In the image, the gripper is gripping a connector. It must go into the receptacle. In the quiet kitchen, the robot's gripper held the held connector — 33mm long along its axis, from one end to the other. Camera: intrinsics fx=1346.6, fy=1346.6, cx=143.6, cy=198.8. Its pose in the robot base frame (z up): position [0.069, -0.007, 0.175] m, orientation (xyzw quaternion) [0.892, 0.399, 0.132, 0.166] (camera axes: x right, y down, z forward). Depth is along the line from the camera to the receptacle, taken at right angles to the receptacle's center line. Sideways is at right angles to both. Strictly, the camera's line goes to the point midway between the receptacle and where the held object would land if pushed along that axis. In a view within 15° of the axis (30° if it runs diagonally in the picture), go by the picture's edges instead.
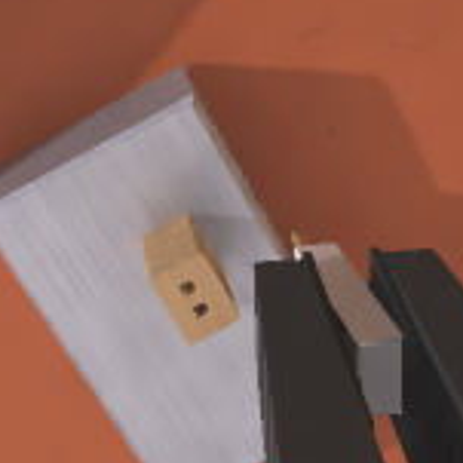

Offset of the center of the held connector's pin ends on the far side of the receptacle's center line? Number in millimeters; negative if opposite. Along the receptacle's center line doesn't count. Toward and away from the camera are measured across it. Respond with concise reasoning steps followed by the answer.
Tip at (296, 248), receptacle at (195, 299)
Gap along the axis ≈ 7.3 mm
Pushed straight in, it lands at (284, 222)
Its miss has a component of 40.9 px toward the camera
Scale that way ≈ 7.17 px/mm
Offset = 40.9 / 7.17 = 5.7 mm
=> -5.7
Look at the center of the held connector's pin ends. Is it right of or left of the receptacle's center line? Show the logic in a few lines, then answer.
Tip at (296, 248), receptacle at (195, 299)
Gap along the axis ≈ 7.3 mm
Pushed straight in, it lands at (284, 222)
Its miss has a component of 110.1 px right
Scale that way ≈ 8.13 px/mm
Offset = 110.1 / 8.13 = 13.5 mm
=> Right
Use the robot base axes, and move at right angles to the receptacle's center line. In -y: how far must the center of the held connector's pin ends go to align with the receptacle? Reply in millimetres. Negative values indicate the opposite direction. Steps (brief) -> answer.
Move right ≈ -13.5 mm, along [0.35, 0.94, 0.00]
Move away from the camera ≈ 5.7 mm, along [0.94, -0.35, 0.00]
y: -13.5 × 0.94 + 5.7 × -0.35 = -14.7 mm
=> +14.7
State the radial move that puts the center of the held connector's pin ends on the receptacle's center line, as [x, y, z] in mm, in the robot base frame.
[0.6, -14.7, 0.0]
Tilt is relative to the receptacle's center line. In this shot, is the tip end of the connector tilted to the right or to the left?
It's tilted to the left.
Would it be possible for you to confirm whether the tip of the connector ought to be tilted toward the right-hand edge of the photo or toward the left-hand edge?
It ought to be tilted toward the right-hand edge.
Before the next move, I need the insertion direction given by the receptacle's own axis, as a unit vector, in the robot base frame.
[0.00, 0.00, -1.00]
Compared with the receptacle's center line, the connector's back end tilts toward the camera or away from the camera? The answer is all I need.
Toward
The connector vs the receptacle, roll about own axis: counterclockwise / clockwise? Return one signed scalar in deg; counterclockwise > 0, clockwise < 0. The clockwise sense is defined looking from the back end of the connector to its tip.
-25
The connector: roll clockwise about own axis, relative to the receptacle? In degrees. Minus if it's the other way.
+25
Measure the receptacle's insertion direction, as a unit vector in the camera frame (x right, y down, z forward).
[-0.10, -0.40, 0.91]
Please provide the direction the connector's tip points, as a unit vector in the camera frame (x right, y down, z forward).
[-0.13, -0.33, 0.93]
